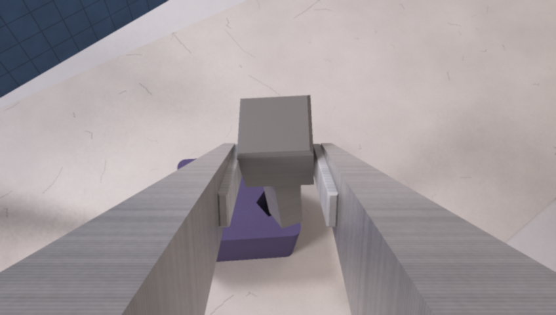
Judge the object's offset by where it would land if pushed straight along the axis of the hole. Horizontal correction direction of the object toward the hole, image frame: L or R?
L

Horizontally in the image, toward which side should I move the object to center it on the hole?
The left.

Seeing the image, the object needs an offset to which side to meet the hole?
The left

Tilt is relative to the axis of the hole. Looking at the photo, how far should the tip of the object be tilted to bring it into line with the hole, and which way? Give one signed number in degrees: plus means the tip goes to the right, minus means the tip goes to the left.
-8°

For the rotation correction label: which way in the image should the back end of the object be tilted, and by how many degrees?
Right, 8°

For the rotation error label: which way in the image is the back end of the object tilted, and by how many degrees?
Left, 8°

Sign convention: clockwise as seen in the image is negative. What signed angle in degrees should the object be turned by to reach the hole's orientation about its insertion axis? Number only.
5

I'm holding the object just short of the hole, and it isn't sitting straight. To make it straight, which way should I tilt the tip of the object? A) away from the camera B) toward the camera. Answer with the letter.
A

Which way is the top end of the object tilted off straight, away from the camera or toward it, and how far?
Away from the camera, 2 degrees

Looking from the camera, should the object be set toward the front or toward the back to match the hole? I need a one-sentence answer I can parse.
It should be set toward the back.

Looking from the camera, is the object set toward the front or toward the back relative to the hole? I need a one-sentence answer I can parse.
It is set toward the front.

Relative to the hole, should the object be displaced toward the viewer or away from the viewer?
Away from the viewer
